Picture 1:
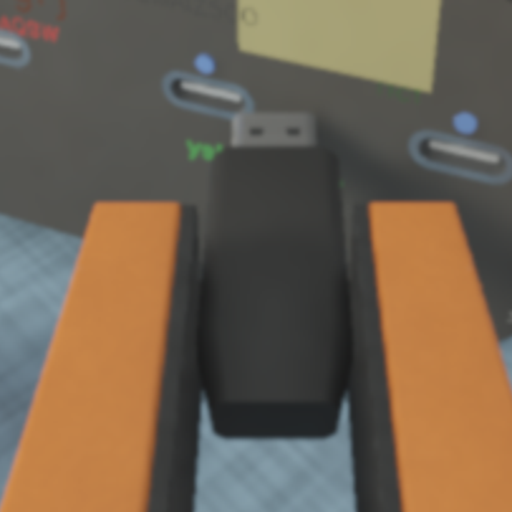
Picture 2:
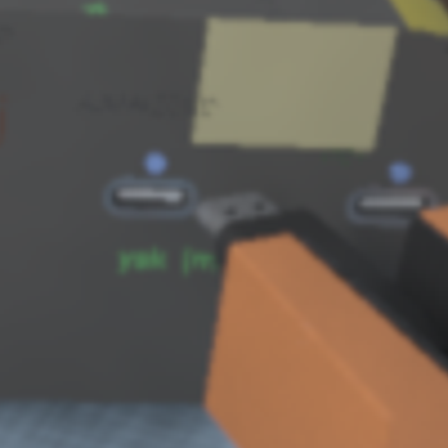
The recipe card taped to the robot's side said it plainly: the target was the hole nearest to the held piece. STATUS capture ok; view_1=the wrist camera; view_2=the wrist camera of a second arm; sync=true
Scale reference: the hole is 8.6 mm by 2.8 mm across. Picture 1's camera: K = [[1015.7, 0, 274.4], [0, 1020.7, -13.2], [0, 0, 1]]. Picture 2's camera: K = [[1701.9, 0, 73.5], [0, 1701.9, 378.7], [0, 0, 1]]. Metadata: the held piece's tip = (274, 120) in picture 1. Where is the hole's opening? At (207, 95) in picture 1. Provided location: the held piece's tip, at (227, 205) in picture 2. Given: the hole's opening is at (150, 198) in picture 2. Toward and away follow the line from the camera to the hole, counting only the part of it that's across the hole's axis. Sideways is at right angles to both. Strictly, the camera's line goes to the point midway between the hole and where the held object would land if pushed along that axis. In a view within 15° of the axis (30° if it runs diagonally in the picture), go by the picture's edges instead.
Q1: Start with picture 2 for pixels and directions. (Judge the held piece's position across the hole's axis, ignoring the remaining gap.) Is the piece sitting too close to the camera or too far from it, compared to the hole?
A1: Too far

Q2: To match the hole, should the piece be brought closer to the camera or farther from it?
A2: Closer

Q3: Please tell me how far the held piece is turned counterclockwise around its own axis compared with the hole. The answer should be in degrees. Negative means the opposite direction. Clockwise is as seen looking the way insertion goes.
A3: 0.0

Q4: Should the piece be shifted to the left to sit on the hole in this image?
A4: Yes

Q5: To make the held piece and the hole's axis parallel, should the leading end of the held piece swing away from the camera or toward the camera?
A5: away

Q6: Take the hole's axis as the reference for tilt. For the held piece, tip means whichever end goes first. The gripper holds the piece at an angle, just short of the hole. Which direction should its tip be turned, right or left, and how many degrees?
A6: Right, 19.1 degrees

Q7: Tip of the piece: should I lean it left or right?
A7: Right.
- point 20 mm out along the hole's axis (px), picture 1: (114, 223)
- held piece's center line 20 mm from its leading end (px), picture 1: (274, 272)
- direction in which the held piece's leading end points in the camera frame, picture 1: [0.00, -0.52, 0.85]
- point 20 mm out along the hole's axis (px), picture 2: (177, 293)
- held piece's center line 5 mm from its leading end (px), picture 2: (252, 227)
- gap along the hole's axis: 1.6 mm
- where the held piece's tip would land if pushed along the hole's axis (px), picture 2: (225, 198)
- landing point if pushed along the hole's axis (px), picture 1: (280, 111)

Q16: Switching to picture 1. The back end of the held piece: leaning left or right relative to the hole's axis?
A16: right

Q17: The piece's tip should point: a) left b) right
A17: b
